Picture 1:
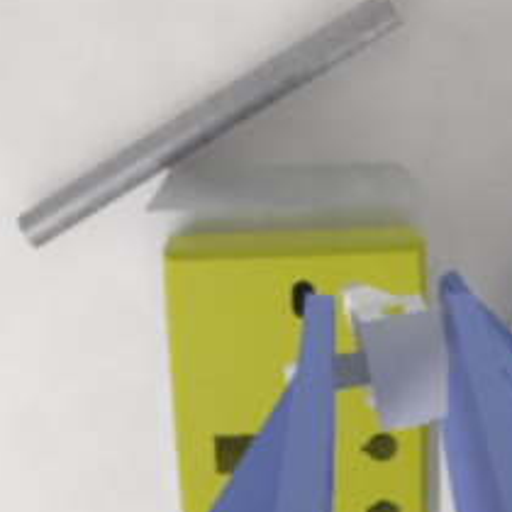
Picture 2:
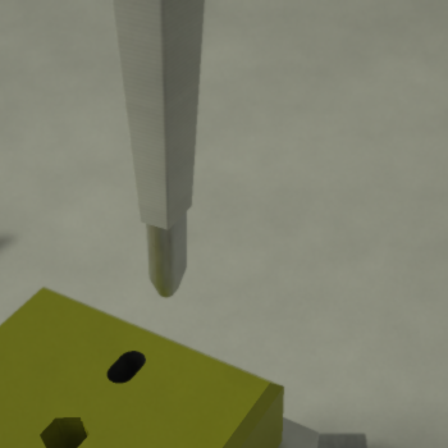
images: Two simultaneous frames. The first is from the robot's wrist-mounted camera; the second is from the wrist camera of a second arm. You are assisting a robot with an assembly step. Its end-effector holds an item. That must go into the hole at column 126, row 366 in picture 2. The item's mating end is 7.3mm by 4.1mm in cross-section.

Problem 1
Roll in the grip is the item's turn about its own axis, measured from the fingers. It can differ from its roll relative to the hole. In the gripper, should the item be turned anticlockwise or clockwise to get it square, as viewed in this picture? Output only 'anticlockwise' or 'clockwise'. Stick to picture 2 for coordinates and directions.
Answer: clockwise
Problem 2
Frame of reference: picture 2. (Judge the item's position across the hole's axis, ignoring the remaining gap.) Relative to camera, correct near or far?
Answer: Far
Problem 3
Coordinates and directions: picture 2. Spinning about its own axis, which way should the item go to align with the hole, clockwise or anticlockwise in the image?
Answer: It should go clockwise.
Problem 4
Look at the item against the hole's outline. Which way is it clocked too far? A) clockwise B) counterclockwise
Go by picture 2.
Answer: B
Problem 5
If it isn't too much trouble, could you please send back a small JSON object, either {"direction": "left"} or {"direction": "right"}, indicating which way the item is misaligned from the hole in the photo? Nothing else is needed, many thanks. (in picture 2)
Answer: {"direction": "right"}
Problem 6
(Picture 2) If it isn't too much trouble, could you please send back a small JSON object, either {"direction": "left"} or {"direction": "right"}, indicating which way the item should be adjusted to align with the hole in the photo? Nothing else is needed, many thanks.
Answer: {"direction": "left"}
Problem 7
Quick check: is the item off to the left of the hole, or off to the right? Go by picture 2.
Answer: It's off to the right.
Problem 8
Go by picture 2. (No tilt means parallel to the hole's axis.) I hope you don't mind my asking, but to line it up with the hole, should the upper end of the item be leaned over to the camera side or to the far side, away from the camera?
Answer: Camera side
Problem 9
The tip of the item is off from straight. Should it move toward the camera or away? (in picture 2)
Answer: away
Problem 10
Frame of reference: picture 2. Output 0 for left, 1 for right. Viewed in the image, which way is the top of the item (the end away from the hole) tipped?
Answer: 1
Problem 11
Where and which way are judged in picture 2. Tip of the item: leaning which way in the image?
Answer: Left
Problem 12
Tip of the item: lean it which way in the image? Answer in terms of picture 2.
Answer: Right
